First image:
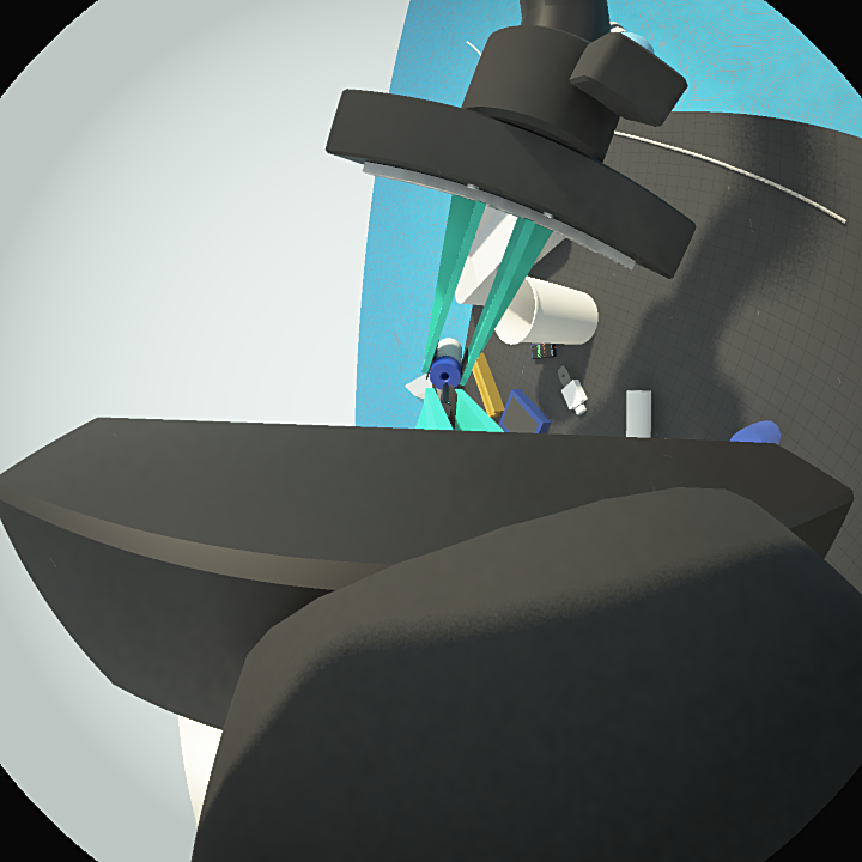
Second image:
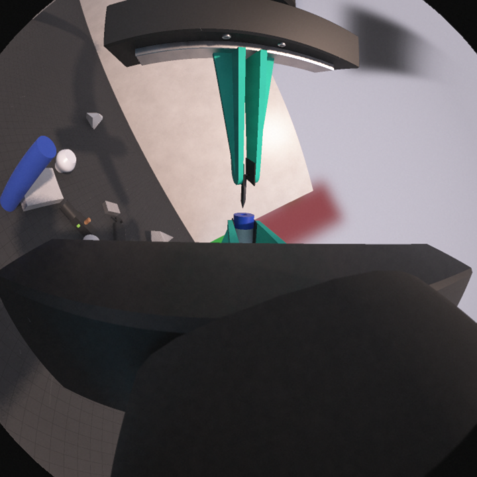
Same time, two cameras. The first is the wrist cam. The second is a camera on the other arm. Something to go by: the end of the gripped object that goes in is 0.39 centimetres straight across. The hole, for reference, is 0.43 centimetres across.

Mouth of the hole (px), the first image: x=444, y=377
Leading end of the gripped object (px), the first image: x=446, y=382
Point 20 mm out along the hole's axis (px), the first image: x=441, y=396
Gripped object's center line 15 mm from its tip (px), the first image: x=444, y=397
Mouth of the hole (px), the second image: x=243, y=214
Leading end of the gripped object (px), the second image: x=242, y=208
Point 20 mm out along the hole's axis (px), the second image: x=245, y=189
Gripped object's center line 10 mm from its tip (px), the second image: x=243, y=195
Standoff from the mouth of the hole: 5.1 mm
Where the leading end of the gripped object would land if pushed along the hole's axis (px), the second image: x=242, y=214
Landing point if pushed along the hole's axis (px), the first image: x=447, y=377
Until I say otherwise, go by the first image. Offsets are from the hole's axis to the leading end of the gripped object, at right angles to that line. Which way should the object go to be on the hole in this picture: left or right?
left
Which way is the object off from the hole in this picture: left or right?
right
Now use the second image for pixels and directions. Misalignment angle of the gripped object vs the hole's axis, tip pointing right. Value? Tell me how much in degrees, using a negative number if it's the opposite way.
0
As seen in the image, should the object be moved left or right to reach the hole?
Right
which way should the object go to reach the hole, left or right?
right
